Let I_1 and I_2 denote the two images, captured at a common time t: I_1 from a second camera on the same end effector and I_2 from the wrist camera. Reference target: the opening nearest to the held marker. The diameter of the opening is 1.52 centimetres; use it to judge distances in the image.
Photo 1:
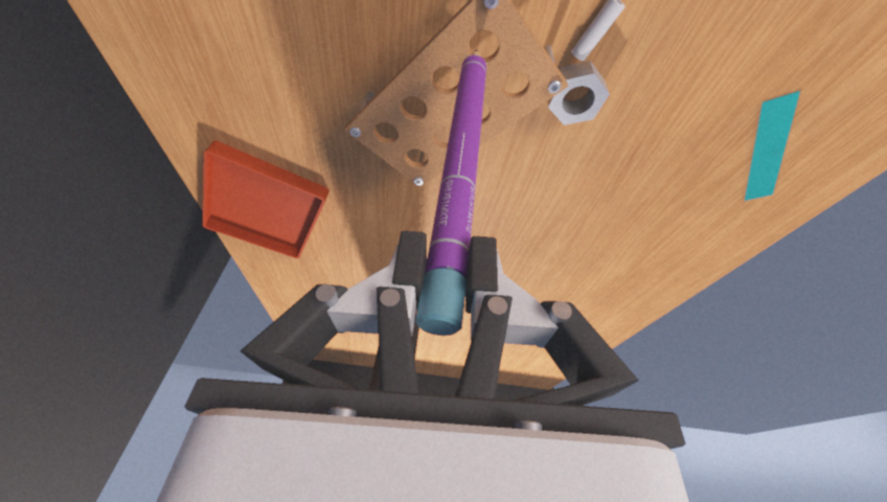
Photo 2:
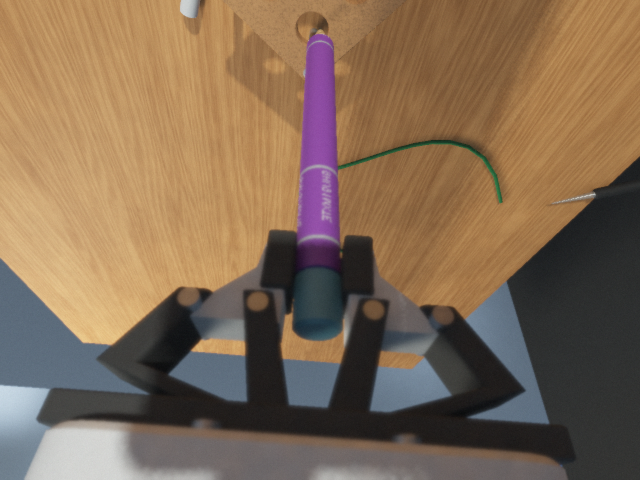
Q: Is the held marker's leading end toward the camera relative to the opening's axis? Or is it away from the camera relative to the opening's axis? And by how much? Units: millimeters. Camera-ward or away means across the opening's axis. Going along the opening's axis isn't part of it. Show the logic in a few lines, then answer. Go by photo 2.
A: Photo 2: leading end at [320, 29], opening at [312, 29]
Photo 1: leading end at [476, 50], opening at [483, 46]
Let g be the gap along the axis, d the offset away from photo 2's camera, and s the offset to the right in photo 2
s ≈ 3.6 mm
In photo 2 it looks -0.7 mm out along the axis: 0.41 g + 0.91 d - 0.02 s = -0.7
In photo 1 it looks 1.8 mm out along the axis: 0.41 g - 0.91 d - 0.12 s = 1.8
Solving: g = 2.0 mm, d = -1.6 mm
Answer: Toward, 1.6 mm
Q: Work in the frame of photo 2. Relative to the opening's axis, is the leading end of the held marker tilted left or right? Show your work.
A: Leading end at [320, 29]
50 mm back along its center line: [319, 89]
If it were straight, that would be at [316, 89]
The difference has a component of 3.7 px right
At about 2.58 px/mm, that's 3.7 / 2.58 = 1.4 mm
Its back end leans asin(1.4 / 50) = 2° that way, so its leading end points left
Answer: Left
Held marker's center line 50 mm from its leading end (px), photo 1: [468, 106]
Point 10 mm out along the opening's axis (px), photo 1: [483, 56]
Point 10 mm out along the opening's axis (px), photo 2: [311, 40]
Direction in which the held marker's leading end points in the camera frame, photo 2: [0.01, -0.80, 0.59]
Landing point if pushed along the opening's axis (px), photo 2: [320, 27]
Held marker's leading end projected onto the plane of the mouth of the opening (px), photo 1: [476, 48]
